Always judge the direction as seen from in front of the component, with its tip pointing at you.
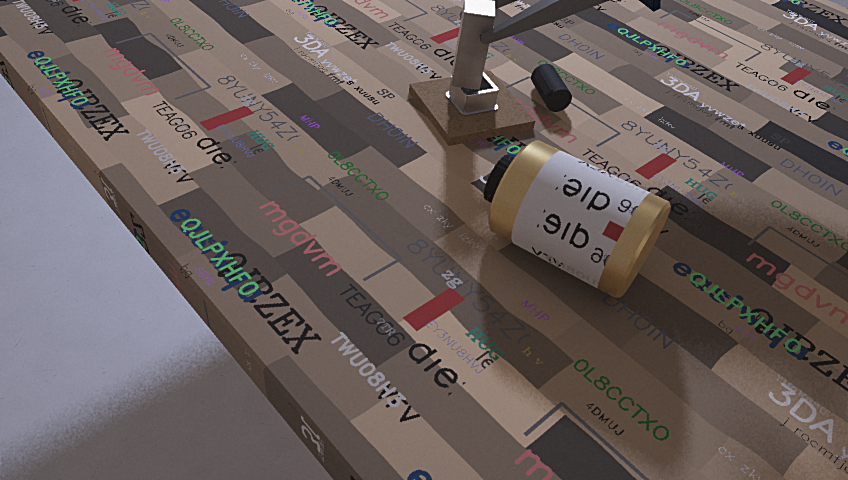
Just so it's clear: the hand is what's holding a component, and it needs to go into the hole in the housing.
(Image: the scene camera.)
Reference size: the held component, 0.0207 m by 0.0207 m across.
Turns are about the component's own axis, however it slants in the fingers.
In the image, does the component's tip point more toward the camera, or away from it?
away
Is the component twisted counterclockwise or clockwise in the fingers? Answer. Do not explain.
counterclockwise
